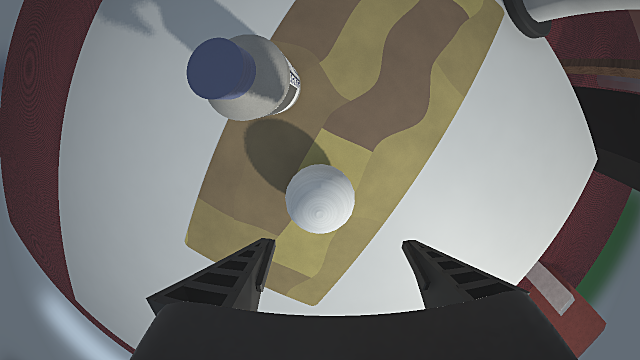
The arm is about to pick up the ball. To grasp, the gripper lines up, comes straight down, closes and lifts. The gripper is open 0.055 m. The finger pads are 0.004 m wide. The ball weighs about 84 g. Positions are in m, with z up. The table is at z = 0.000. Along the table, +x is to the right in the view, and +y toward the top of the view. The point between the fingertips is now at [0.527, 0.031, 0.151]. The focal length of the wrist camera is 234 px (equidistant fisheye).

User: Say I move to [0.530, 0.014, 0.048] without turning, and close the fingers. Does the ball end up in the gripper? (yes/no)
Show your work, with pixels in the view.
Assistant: Open fingertips: [302, 191] and [366, 193]
Their height above the table: 0.048 m
Way in: a finger hits the ball at [300, 197].
Answer: no
